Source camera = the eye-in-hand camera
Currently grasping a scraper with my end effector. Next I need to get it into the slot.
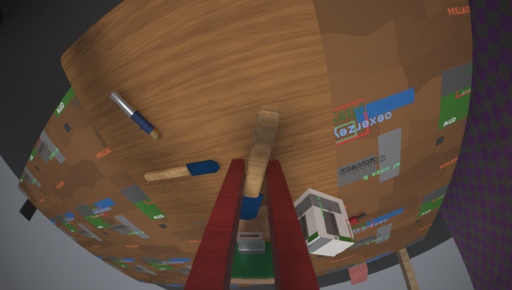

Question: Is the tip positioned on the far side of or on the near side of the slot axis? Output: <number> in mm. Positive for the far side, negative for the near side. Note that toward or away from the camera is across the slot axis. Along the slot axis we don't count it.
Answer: -9
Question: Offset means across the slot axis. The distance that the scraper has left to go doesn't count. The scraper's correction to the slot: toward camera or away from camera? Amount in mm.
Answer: Away from camera, 9 mm.
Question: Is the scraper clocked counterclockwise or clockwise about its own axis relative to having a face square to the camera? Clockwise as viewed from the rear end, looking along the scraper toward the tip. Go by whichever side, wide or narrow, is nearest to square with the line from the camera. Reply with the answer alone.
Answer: counterclockwise
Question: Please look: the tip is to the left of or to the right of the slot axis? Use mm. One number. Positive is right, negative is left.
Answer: -2
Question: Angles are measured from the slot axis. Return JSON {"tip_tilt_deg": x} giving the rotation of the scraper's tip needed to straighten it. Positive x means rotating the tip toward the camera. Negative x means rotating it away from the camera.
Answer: {"tip_tilt_deg": 7}
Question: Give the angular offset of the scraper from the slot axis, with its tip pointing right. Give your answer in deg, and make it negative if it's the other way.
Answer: -12
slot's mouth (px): (249, 235)
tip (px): (244, 219)
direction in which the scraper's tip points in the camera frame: [-0.16, 0.75, 0.64]
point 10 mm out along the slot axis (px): (248, 232)
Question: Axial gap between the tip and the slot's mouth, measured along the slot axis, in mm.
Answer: Can't tell exactly from this far: about 34 to 61 mm. A closer look would help.
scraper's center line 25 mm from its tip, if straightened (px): (241, 205)
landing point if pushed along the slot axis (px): (249, 241)
